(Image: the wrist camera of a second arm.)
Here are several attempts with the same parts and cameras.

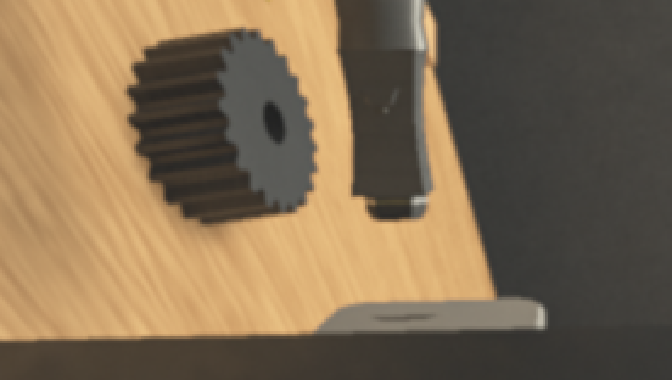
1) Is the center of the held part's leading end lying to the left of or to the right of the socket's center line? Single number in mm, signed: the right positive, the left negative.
0

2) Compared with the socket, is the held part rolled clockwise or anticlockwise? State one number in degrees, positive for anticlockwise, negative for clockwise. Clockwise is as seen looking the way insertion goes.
0

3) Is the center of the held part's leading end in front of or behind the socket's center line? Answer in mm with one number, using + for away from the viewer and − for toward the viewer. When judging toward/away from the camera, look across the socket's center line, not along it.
0

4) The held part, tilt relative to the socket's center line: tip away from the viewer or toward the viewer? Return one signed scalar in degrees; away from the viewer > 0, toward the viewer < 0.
0
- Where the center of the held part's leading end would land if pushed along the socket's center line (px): (403,317)
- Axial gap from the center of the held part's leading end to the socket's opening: 19 mm

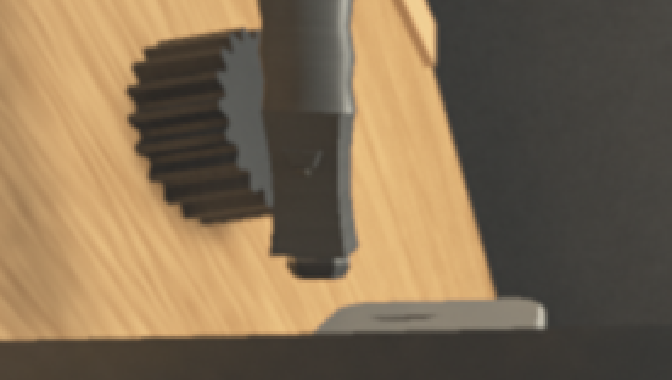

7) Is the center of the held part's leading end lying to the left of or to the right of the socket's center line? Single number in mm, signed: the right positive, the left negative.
-15

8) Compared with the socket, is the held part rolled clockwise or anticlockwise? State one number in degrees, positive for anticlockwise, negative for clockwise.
+1
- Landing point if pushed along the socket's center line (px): (321,324)
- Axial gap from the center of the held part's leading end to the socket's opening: 9 mm

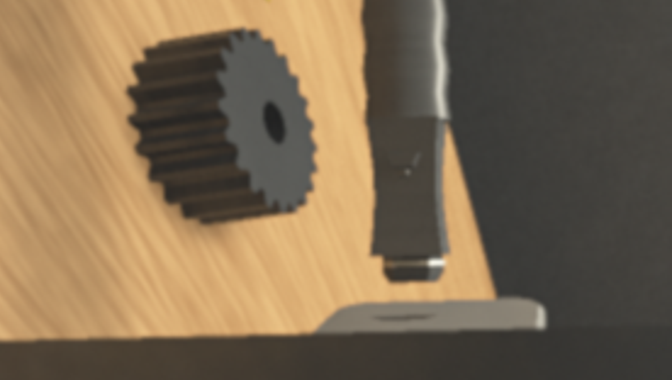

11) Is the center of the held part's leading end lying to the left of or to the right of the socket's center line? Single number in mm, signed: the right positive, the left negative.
+2

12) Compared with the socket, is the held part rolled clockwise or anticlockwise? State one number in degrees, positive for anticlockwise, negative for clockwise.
0

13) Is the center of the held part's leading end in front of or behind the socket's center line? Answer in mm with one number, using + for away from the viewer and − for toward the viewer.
-2

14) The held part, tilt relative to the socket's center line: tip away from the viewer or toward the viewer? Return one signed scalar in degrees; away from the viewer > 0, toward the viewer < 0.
-12
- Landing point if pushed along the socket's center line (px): (415,319)
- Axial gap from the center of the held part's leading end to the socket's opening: 7 mm

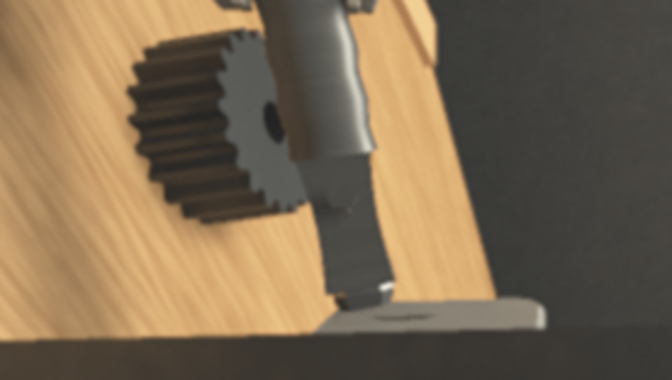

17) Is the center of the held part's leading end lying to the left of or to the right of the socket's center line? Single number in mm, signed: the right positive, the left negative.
-7

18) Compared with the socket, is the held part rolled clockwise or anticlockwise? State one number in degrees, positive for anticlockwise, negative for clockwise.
+16

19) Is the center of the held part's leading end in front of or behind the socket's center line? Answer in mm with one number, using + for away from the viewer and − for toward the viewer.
+6
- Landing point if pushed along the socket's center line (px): (366,311)
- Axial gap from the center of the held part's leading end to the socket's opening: 1 mm
